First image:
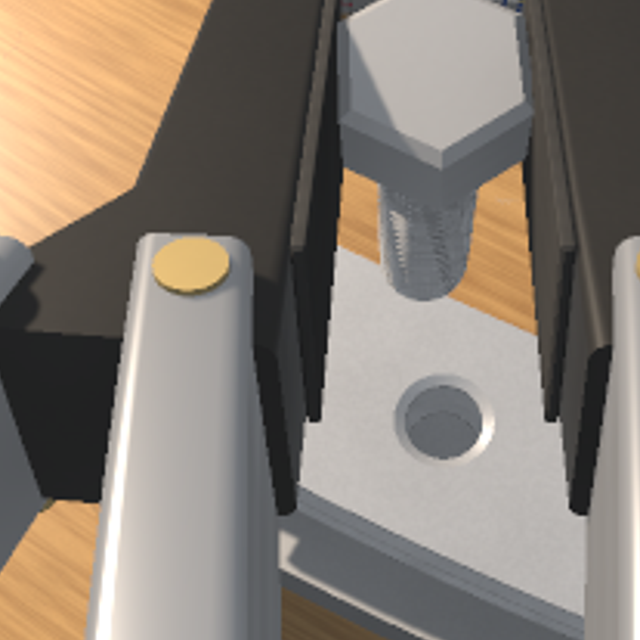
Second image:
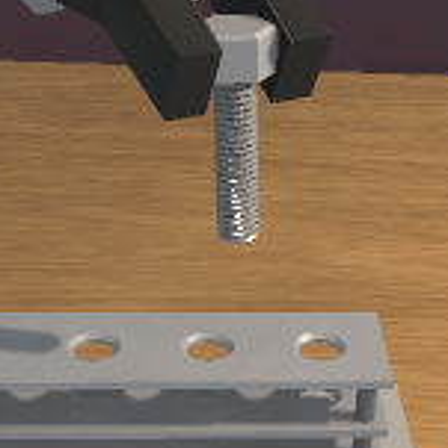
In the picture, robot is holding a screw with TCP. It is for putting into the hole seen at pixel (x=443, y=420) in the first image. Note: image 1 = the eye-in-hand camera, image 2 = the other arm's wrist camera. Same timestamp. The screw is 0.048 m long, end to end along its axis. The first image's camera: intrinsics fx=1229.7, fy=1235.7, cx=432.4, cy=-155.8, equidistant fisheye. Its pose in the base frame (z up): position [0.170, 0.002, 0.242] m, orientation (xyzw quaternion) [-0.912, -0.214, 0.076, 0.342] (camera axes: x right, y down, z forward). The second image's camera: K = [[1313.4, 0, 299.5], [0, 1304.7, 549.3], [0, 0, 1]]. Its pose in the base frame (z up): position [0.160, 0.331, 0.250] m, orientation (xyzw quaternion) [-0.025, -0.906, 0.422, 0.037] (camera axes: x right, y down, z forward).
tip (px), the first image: (423, 262)
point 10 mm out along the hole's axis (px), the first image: (445, 401)
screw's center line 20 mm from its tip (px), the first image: (427, 195)
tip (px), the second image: (238, 234)
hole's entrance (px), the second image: (207, 346)
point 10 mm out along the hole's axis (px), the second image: (207, 311)
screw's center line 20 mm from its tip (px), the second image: (236, 151)
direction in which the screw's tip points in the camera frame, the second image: [-0.01, 0.78, 0.62]
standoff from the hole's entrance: 34.8 mm
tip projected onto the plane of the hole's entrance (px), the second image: (235, 362)
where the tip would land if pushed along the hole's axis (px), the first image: (423, 353)

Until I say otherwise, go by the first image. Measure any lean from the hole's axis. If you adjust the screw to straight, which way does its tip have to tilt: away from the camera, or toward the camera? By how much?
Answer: Toward the camera, 2 degrees

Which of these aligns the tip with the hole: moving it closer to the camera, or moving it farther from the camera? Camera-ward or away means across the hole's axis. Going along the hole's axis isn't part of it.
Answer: closer

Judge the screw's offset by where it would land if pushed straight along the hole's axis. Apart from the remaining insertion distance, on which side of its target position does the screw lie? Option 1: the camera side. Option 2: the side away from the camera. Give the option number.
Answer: 2

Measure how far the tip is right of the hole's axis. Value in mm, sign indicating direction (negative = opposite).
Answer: -3.1

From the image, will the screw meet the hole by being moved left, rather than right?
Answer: No

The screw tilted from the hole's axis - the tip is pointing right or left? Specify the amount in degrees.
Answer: 1 degree left

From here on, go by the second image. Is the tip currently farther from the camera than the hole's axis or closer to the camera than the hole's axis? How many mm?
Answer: 7.3 mm closer

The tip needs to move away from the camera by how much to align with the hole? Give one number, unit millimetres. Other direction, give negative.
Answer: 7.3
